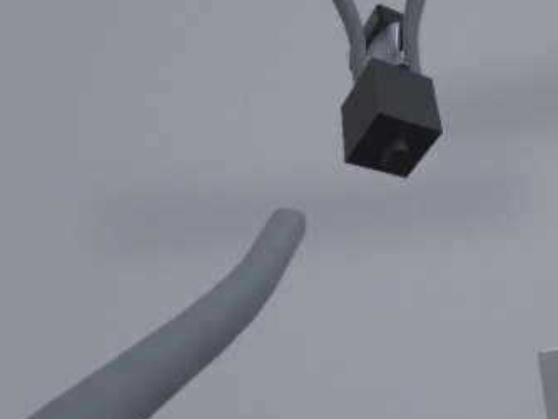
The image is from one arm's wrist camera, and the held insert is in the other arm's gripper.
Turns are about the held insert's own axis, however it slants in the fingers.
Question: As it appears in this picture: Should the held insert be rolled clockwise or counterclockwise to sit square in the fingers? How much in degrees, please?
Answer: 28° counterclockwise
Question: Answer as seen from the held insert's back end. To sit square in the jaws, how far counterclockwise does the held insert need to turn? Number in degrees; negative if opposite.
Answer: -28
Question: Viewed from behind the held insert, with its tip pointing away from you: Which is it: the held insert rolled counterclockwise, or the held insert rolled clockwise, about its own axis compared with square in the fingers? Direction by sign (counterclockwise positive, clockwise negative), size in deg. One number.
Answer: +28
